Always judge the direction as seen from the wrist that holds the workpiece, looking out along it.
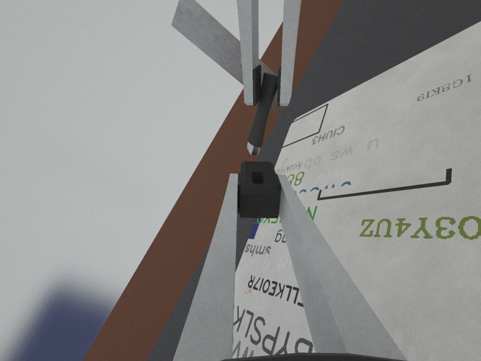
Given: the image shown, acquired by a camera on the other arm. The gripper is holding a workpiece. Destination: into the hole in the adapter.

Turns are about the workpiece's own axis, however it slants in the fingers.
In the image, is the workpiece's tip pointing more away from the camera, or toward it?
Away
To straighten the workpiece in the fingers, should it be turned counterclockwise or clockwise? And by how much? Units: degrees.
Clockwise, 25 degrees
